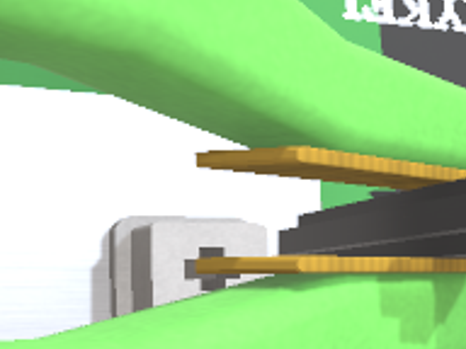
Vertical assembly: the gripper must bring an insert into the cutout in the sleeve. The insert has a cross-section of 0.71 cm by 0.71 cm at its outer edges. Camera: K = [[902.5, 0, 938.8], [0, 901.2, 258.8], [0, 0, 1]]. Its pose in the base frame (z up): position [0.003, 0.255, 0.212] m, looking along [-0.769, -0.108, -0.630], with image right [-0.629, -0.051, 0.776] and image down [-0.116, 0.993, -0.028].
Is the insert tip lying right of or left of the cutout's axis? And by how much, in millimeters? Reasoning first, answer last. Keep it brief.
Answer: Tip at [311, 243], cutout at [212, 268]
Gap along the axis ≈ 52.8 mm
Pushed straight in, it lands at [203, 256]
Its miss has a component of 9.5 px left
Scale that way ≈ 7.61 px/mm
Offset = 9.5 / 7.61 = 1.2 mm
Answer: left, 1.2 mm
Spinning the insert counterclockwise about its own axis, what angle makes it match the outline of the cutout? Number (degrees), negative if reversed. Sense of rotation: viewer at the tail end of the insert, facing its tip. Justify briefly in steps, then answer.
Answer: Across its tip, its midline runs from [310, 215] to [311, 271]
Matched to the cutout, that would run from [310, 215] to [312, 271]
So it's rolled about 1° clockwise
Answer: 1
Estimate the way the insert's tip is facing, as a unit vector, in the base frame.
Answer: [0.00, 0.01, -1.00]
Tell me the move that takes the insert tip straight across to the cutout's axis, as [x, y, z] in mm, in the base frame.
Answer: [-1.4, 2.0, 0.0]
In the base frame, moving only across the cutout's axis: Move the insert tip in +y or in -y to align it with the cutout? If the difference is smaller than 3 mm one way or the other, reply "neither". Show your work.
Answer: Move right ≈ 1.2 mm, along [-1.00, -0.08, 0.00]
Move down in the image ≈ 2.1 mm, along [-0.08, 1.00, 0.00]
y: 1.2 × -0.08 + 2.1 × 1.0 = 2.0 mm
Answer: neither
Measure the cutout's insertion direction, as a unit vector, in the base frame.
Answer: [0.00, 0.00, -1.00]
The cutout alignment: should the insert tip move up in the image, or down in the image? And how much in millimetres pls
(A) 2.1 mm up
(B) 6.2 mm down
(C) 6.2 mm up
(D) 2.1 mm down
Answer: D
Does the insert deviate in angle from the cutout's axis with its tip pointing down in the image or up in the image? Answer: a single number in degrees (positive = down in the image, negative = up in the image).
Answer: 1
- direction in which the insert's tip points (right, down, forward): [-0.77, 0.04, 0.63]
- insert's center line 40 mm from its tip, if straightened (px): [445, 227]
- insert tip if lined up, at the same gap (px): [322, 260]
